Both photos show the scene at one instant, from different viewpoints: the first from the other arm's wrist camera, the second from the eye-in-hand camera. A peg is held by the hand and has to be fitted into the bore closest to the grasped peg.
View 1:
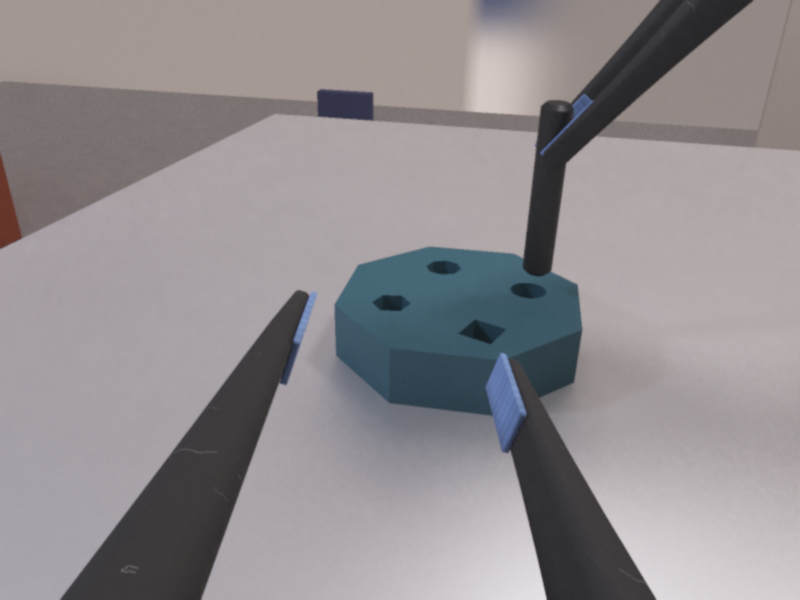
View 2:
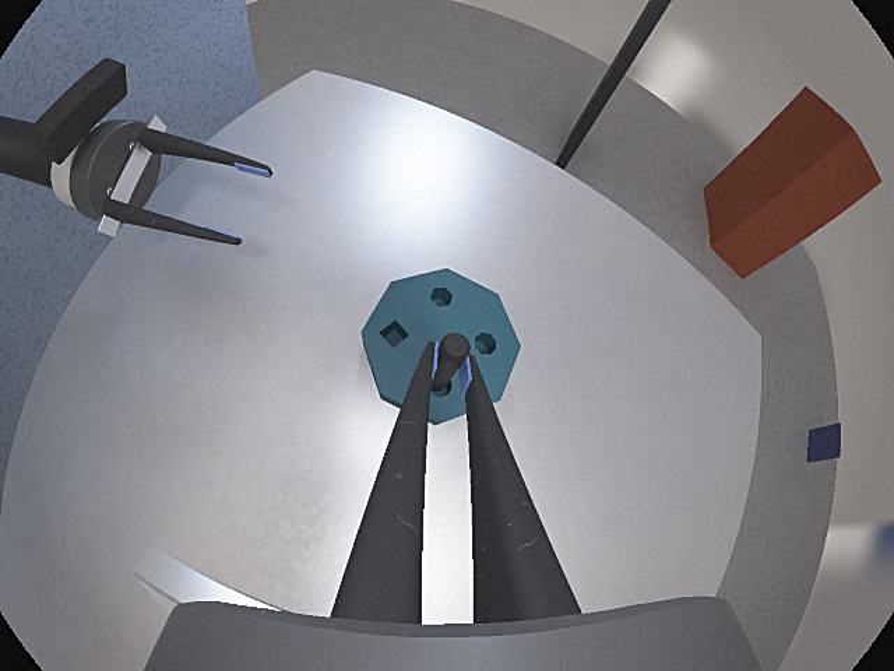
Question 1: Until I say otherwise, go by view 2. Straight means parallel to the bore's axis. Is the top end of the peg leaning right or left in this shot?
Left.

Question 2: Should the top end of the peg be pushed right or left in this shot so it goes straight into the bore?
Right.

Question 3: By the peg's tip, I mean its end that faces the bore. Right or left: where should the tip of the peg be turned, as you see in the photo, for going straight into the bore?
left

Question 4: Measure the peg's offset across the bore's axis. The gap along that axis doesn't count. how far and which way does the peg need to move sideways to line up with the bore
4.3 mm right
